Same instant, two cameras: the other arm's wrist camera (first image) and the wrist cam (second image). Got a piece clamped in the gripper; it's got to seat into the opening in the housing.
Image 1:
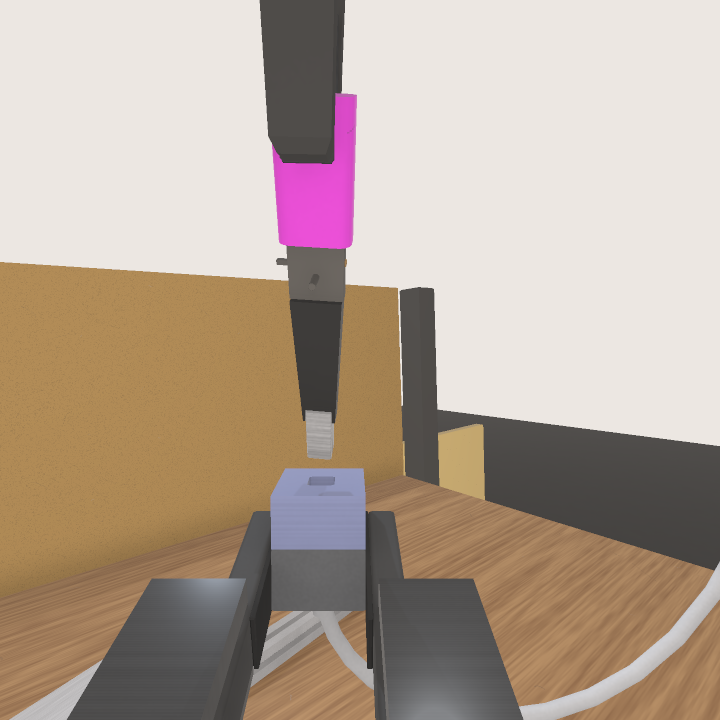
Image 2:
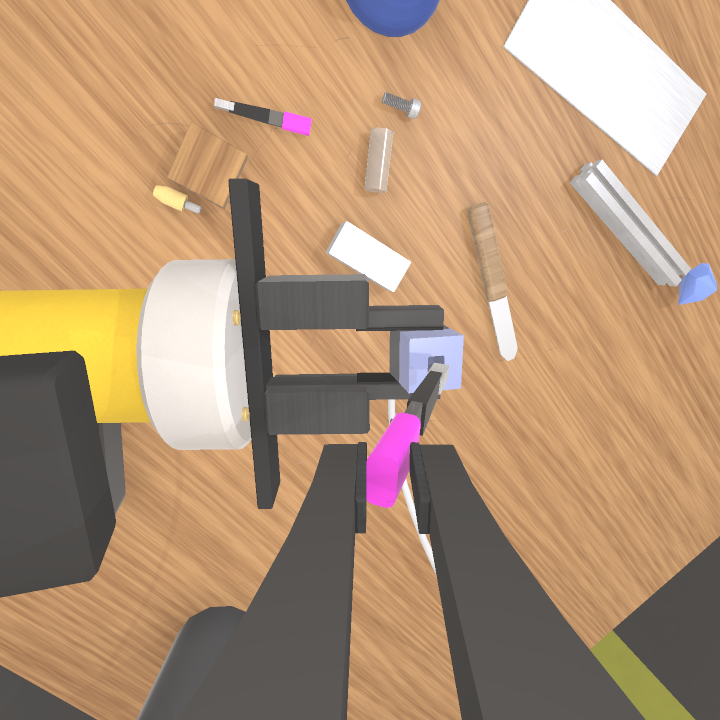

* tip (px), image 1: x=320, y=450
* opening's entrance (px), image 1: x=321, y=480
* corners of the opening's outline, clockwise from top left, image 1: x=309, y=476, x=335, y=476, x=334, y=485, x=306, y=485
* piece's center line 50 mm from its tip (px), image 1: x=315, y=218
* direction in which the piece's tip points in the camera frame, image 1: [-0.03, 0.82, 0.57]
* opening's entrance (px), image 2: x=436, y=364
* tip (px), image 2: x=440, y=371
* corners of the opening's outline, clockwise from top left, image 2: x=428, y=356, x=444, y=355, x=443, y=372, x=427, y=373
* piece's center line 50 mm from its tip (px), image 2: x=401, y=442
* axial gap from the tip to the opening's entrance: 7 mm
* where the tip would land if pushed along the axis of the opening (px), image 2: x=432, y=364
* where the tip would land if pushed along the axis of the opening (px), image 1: x=321, y=482
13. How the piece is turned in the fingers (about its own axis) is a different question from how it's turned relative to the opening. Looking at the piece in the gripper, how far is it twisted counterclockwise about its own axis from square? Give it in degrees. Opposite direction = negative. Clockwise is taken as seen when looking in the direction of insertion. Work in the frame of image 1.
-5
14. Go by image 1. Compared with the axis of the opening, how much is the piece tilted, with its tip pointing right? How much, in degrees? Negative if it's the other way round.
1
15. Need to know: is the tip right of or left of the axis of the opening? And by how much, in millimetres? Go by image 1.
0 mm
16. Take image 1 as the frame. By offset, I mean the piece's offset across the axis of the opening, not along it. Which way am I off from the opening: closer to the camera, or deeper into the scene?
Closer to the camera.
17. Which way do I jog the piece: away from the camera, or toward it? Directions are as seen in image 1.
away
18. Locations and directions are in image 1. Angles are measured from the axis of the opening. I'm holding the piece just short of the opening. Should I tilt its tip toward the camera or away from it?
Toward the camera.
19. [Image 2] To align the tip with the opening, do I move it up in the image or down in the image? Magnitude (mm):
0 mm
